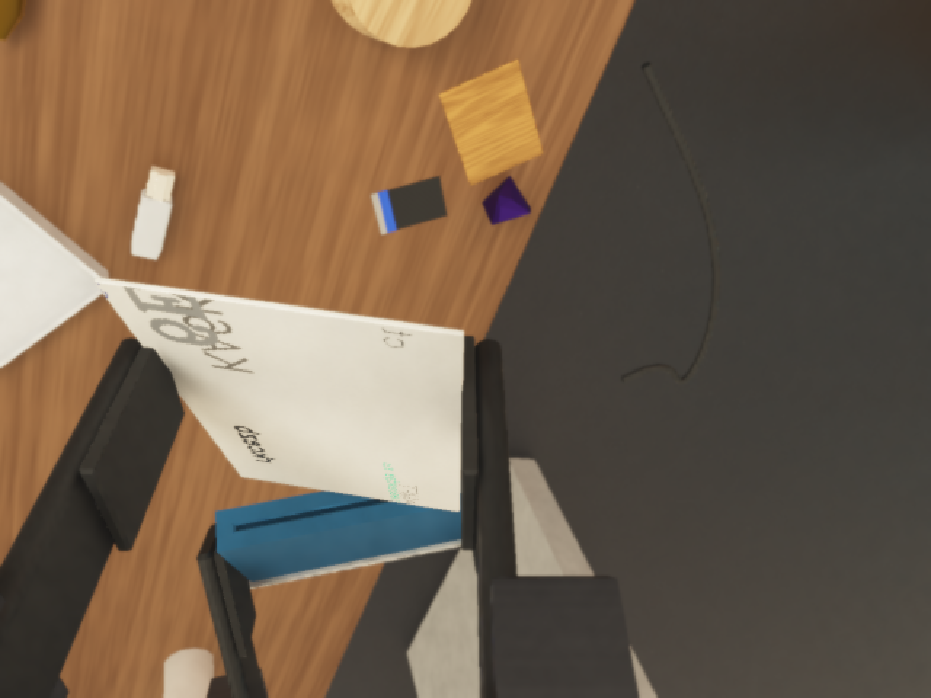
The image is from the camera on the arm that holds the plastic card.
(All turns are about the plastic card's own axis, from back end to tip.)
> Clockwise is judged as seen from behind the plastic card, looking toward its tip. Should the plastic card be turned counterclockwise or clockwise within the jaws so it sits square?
Counterclockwise
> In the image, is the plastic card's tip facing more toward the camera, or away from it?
Away
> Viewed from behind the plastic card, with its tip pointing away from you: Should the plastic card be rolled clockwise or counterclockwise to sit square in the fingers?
Counterclockwise
